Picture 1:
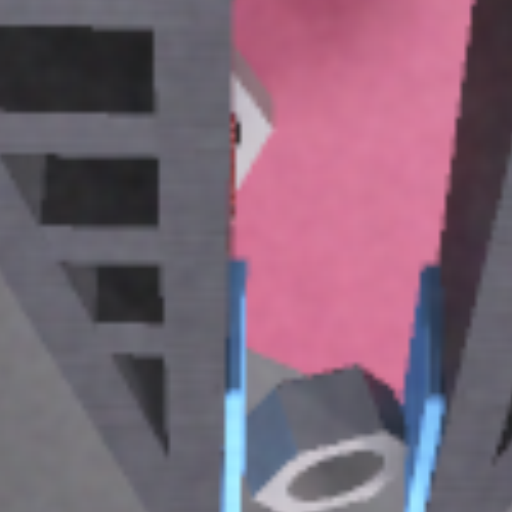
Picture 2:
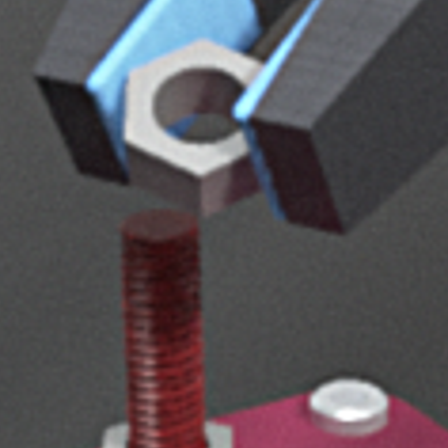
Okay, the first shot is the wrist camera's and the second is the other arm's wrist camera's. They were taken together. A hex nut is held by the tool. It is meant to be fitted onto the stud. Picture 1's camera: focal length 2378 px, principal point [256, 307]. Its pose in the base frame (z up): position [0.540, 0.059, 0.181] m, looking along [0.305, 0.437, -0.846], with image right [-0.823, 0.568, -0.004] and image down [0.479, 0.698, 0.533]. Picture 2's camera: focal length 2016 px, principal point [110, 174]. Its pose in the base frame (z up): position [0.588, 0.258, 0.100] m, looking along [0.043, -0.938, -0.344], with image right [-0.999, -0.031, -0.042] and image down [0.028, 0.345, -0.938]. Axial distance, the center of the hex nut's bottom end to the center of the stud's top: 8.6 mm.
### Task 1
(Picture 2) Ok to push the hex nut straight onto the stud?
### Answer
Not yet. Swing the hex nut's rear end 34° to the far side, pivoting on its leading end. Shift the hex nut 0.0032 m left and 0.0093 m to the far side. Then guide it straight on.
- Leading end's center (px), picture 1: [311, 406]
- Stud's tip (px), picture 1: [189, 260]
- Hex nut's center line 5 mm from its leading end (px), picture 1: [335, 474]
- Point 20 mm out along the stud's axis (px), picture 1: [179, 436]
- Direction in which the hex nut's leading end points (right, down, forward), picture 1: [-0.29, -0.84, 0.46]
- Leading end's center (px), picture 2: [204, 152]
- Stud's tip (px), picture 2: [159, 222]
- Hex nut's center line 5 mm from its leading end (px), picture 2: [201, 105]
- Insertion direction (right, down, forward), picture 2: [0.04, 0.94, 0.34]
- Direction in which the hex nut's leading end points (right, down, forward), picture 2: [0.07, 0.59, 0.81]
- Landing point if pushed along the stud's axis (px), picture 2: [207, 271]
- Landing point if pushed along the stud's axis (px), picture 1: [309, 334]
